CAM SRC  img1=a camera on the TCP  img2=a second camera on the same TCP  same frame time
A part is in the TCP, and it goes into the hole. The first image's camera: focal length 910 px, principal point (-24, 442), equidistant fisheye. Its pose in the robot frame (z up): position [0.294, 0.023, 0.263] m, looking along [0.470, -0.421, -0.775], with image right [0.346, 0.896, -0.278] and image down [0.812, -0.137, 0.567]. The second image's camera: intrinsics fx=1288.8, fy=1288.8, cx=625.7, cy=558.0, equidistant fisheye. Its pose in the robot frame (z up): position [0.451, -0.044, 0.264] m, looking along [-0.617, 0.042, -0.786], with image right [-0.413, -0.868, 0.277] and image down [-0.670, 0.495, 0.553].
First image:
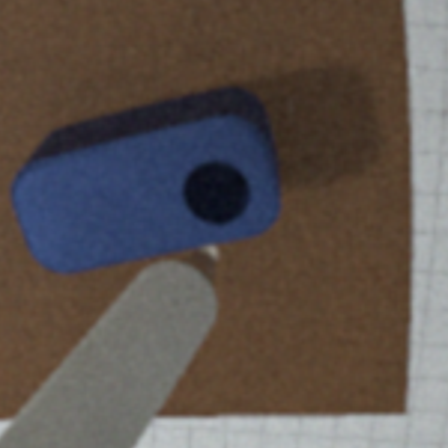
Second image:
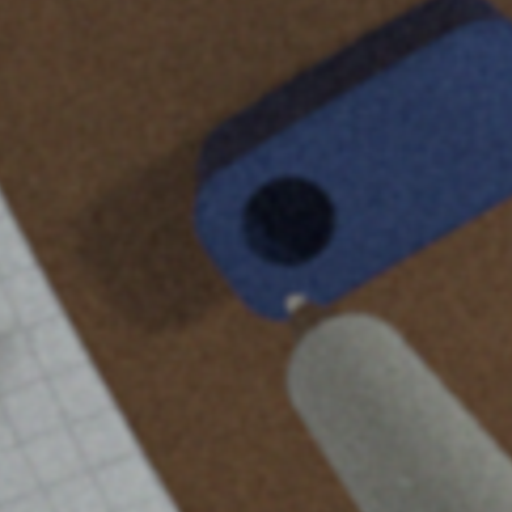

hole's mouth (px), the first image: (216, 193)
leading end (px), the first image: (213, 249)
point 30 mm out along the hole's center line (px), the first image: (211, 232)
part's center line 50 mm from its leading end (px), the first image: (147, 338)
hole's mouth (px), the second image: (288, 222)
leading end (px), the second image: (293, 300)
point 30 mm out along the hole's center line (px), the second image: (296, 276)
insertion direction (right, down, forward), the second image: [-0.28, -0.55, 0.79]
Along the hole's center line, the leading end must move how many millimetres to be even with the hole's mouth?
Unclear from this far: probably 23 to 50 mm. A closer look would help.
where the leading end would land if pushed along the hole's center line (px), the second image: (283, 223)
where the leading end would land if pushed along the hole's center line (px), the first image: (220, 193)
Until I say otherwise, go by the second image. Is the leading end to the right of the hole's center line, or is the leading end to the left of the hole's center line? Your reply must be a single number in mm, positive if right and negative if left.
-1
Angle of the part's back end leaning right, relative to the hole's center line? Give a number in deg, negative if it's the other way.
12
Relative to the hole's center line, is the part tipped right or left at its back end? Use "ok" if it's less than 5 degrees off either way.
right
